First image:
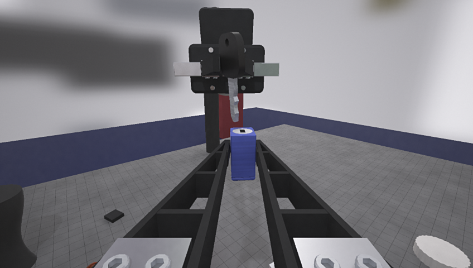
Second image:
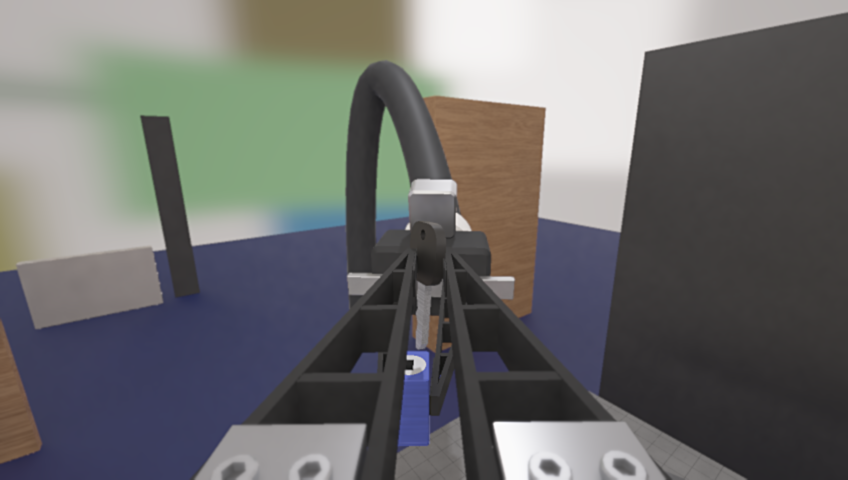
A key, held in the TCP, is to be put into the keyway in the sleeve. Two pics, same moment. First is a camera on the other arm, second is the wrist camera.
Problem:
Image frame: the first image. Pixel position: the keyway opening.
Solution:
[242, 131]

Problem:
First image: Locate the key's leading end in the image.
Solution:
[235, 121]

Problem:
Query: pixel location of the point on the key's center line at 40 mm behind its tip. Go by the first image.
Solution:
[230, 51]

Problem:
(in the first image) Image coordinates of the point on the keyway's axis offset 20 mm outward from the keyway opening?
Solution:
[242, 99]

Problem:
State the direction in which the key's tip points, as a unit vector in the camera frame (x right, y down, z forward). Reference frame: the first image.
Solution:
[0.05, 0.92, 0.39]

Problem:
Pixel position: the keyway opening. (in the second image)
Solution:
[409, 364]

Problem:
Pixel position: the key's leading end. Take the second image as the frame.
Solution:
[420, 347]

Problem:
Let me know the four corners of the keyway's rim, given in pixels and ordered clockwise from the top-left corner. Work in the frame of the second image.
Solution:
[405, 359], [414, 359], [413, 370], [404, 370]

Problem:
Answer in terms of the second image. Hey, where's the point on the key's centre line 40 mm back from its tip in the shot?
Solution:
[426, 246]

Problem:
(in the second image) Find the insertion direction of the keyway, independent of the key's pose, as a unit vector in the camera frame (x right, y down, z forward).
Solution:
[0.00, 0.97, 0.26]

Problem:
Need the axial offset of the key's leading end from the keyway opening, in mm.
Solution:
6.7 mm

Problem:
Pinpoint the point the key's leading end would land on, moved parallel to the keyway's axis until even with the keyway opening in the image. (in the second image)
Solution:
[420, 363]

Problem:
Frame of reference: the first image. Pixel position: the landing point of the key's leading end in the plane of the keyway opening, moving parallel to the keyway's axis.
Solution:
[235, 131]

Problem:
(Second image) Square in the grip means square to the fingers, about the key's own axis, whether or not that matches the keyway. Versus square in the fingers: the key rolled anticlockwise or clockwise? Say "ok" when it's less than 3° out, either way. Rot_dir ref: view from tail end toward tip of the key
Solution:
Anticlockwise

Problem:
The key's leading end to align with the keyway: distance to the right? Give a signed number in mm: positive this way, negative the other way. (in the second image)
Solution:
-4.3

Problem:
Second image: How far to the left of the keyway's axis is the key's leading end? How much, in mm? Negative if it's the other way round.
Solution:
-4.3

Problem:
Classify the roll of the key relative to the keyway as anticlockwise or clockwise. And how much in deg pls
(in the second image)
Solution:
Anticlockwise, 26°

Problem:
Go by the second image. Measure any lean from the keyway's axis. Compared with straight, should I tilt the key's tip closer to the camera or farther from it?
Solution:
Farther from the camera.

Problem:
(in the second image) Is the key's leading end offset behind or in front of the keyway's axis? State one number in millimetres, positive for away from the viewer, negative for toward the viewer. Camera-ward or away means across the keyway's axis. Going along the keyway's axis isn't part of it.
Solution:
+0.9

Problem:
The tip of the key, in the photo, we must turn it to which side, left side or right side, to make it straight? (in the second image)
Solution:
right

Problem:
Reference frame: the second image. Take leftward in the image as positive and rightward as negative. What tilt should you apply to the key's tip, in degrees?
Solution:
-4°
